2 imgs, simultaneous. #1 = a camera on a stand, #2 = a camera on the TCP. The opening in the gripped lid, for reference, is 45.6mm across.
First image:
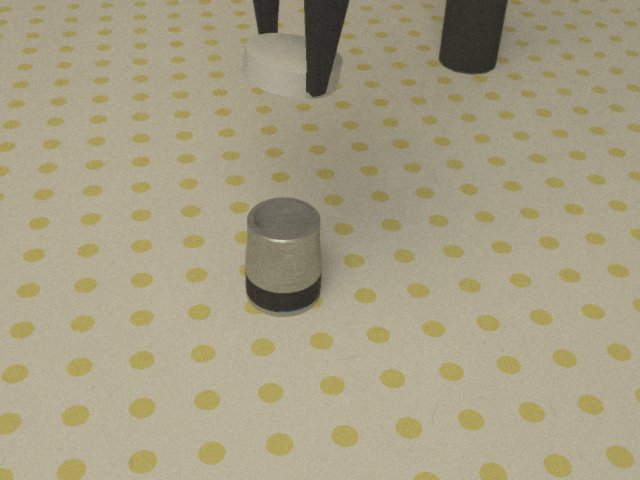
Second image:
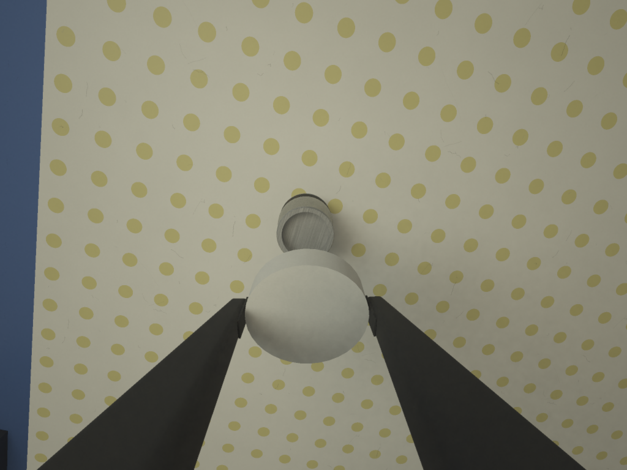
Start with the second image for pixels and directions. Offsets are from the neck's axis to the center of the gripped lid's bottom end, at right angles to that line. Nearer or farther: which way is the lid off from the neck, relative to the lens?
Farther
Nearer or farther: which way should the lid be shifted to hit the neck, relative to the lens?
Nearer
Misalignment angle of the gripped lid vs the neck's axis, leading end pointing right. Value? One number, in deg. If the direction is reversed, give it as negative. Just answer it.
1
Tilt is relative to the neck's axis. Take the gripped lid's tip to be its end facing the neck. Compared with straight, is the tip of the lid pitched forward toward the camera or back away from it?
The tip is pitched forward toward the camera.
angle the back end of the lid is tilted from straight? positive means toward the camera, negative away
-9°
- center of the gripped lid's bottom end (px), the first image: (290,77)
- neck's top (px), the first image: (283,218)
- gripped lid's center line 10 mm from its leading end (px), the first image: (293,59)
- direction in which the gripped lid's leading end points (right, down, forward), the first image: [-0.17, 0.80, 0.57]
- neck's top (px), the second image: (305,235)
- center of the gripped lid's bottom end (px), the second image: (307,298)
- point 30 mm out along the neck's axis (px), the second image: (305,248)
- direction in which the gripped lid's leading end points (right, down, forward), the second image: [-0.01, -0.42, 0.91]
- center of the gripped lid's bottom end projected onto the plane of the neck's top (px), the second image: (306,240)
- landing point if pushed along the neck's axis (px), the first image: (288,215)
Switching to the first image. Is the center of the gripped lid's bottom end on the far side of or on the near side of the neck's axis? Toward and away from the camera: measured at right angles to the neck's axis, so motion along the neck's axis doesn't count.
far side
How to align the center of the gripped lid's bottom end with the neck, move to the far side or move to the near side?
near side
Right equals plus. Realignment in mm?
-3 mm
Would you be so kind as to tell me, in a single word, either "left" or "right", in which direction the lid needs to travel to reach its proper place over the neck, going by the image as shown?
left
